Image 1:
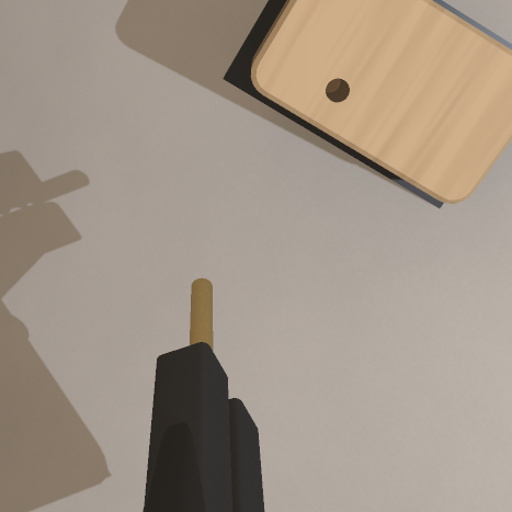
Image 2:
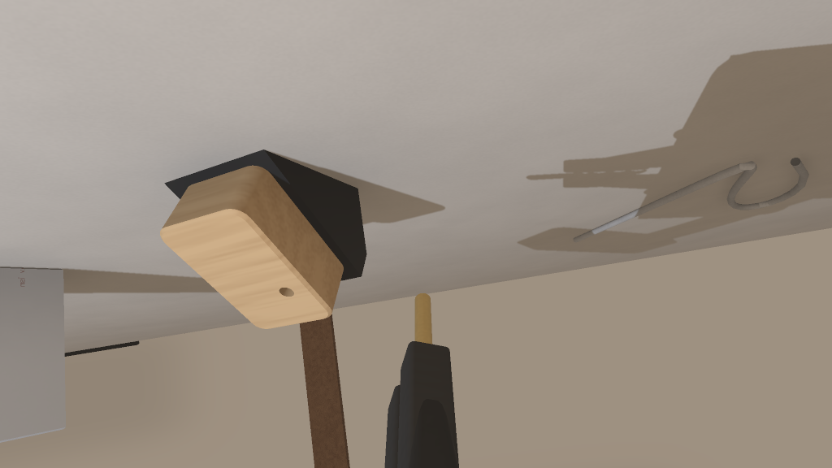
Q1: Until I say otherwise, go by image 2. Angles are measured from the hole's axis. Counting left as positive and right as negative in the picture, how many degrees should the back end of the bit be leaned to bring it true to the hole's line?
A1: 2.3°

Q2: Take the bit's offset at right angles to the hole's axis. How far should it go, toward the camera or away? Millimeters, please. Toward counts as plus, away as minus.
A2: -21.1 mm

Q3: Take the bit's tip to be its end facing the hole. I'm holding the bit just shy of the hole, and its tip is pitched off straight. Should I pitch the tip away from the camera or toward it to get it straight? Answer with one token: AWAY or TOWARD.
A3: TOWARD

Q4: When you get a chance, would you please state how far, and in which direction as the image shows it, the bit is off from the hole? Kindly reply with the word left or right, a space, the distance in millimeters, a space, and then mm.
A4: right 32.1 mm
